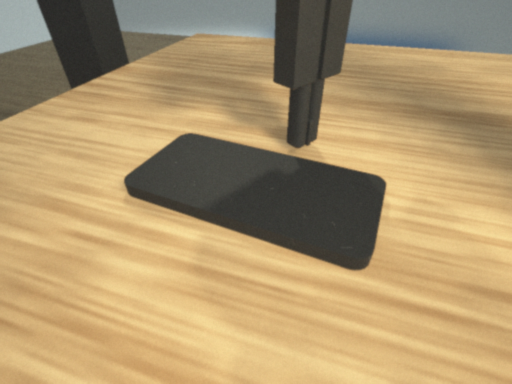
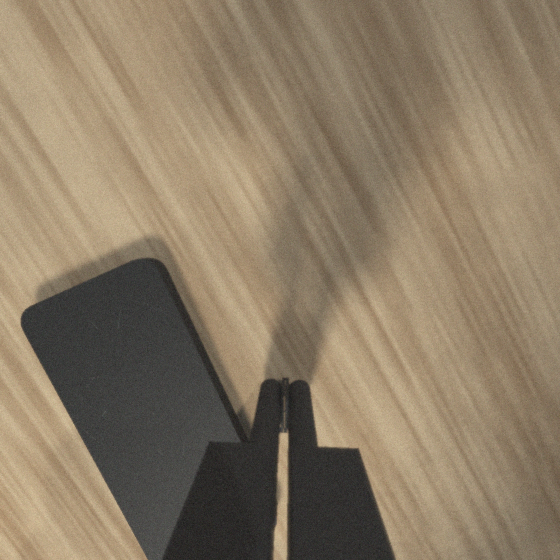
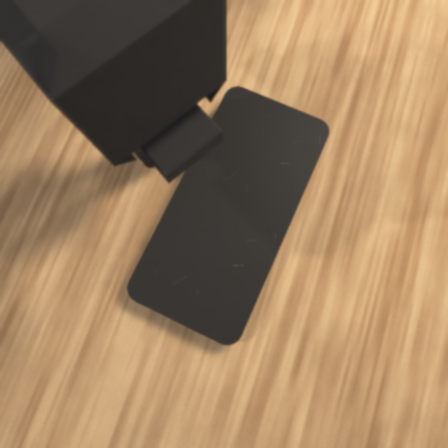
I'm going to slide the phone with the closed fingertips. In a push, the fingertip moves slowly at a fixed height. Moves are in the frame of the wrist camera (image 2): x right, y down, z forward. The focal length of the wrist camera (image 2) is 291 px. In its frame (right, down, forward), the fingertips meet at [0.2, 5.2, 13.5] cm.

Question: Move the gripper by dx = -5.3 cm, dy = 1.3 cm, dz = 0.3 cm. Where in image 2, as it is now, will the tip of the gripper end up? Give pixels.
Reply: [174, 415]

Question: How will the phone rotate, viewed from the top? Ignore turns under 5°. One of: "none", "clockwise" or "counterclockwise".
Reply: none

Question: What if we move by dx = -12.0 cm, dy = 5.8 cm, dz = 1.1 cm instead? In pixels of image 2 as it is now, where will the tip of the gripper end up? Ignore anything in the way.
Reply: [44, 498]

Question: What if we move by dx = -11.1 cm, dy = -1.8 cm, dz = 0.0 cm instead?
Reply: [45, 352]
